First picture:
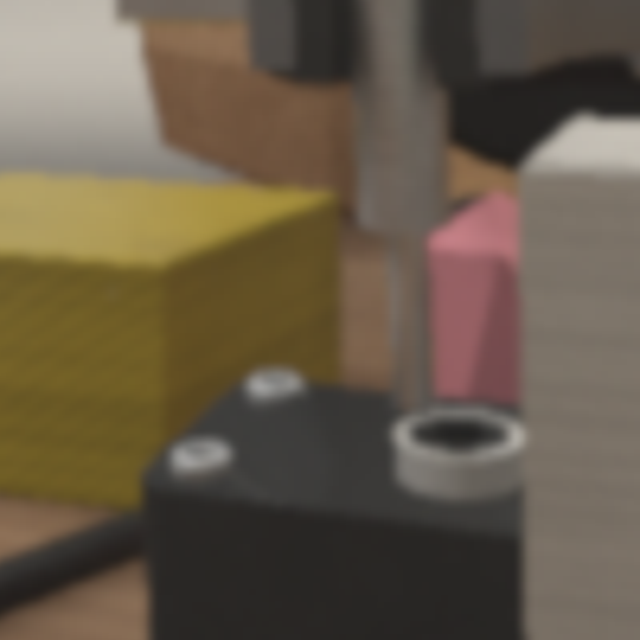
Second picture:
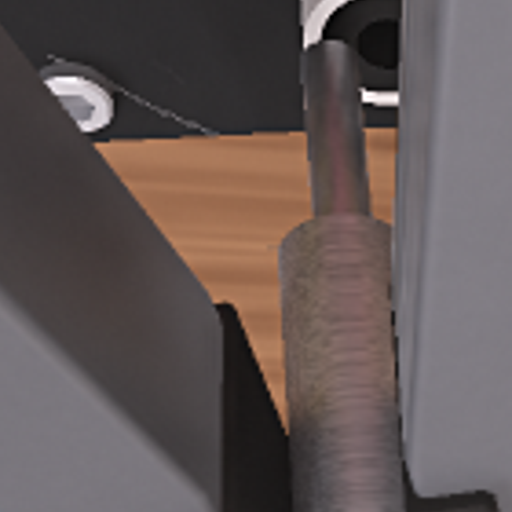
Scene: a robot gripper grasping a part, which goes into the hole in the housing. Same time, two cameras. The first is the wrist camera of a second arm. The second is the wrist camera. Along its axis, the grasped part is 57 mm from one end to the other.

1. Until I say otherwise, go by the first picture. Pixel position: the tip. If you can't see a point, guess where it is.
(416,411)
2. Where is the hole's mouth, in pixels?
(459,434)
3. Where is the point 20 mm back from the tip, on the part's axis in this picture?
(405,200)
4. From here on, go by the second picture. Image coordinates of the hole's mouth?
(389,43)
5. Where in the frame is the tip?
(329,54)
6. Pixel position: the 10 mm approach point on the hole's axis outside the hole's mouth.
(400,151)
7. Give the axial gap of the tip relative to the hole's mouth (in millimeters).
1.5
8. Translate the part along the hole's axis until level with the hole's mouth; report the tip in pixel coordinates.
(327,39)
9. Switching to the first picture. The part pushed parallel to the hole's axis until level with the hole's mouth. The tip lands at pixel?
(417,426)
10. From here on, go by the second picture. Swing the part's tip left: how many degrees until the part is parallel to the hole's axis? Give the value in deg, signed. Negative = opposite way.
0
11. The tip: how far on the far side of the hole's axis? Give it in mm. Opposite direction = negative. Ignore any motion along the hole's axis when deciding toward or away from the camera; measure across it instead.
-0.6
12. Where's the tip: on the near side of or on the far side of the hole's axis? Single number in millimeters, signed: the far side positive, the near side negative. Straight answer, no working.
-0.6
